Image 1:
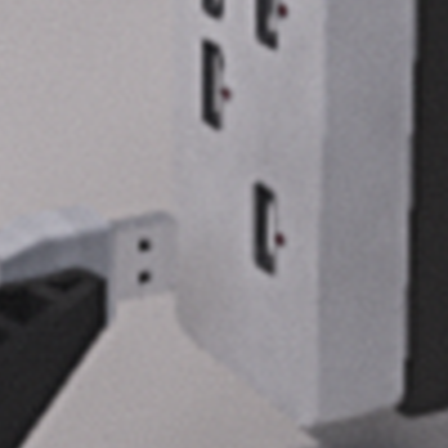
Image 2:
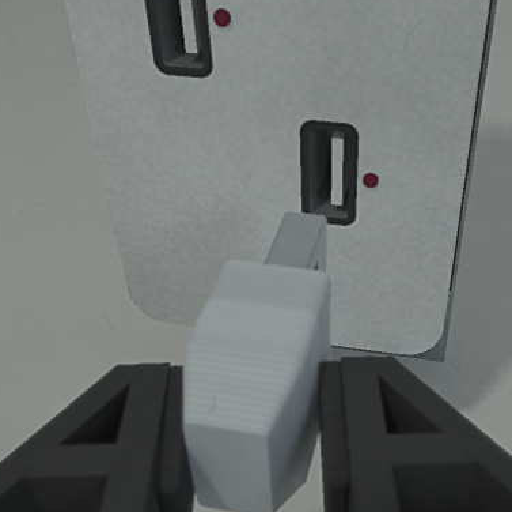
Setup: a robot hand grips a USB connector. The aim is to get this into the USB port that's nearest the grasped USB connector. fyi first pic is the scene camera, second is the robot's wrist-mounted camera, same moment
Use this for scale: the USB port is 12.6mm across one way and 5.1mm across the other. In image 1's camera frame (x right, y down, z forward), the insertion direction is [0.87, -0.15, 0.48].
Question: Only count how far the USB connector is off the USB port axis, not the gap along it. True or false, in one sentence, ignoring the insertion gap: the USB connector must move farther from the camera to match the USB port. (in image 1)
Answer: True, it must move farther from the camera.
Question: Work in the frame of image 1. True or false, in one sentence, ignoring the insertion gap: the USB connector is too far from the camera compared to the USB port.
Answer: False, it is not too far from the camera.
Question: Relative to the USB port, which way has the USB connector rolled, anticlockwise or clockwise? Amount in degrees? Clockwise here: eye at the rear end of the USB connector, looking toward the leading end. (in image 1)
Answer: 0 deg
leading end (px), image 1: (170, 249)
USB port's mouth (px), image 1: (264, 228)
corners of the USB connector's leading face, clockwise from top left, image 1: (164, 208), (177, 218), (177, 290), (164, 280)
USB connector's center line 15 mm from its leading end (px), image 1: (83, 267)
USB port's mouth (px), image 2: (328, 175)
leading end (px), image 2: (306, 257)
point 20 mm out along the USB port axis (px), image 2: (295, 272)
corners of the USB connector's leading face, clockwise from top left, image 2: (285, 209), (326, 214), (326, 301), (288, 296)
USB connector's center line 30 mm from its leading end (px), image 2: (230, 471)
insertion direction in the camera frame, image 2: [0.19, -0.68, 0.70]
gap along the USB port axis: 0.0172 m
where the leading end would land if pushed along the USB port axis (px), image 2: (334, 175)
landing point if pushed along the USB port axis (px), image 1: (266, 229)
